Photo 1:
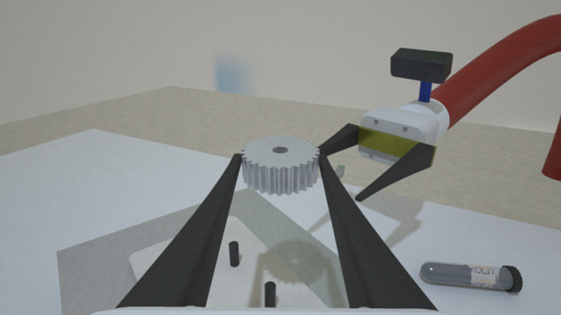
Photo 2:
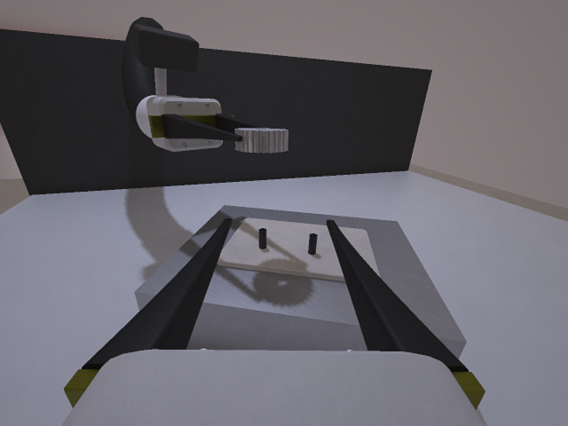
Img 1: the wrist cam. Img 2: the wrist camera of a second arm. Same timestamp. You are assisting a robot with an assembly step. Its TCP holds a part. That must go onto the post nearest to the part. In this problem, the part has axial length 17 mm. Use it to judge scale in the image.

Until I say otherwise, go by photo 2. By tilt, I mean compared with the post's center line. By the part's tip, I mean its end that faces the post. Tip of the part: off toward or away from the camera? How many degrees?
Toward, 3°
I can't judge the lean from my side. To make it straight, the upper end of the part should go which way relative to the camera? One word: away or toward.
toward
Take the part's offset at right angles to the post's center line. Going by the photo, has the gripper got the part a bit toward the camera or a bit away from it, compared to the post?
A bit toward the camera, 9 mm.
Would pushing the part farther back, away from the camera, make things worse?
No
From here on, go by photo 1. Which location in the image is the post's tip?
(270, 285)
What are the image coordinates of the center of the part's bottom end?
(280, 174)
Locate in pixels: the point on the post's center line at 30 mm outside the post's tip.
(270, 252)
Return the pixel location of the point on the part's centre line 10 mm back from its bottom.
(280, 160)
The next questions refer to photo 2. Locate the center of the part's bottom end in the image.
(262, 149)
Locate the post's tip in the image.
(262, 229)
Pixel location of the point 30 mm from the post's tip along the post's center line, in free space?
(262, 203)
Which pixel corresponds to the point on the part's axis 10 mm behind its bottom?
(261, 137)
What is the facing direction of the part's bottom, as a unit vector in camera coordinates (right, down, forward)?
[-0.02, 0.93, 0.37]
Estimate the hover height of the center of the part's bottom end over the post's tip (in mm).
86
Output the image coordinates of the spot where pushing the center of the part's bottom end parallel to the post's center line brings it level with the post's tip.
(262, 233)
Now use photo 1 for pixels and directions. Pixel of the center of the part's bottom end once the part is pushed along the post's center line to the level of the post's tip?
(278, 278)
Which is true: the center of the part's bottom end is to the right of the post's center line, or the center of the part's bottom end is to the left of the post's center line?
Right
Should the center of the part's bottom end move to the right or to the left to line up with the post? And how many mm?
6 mm left
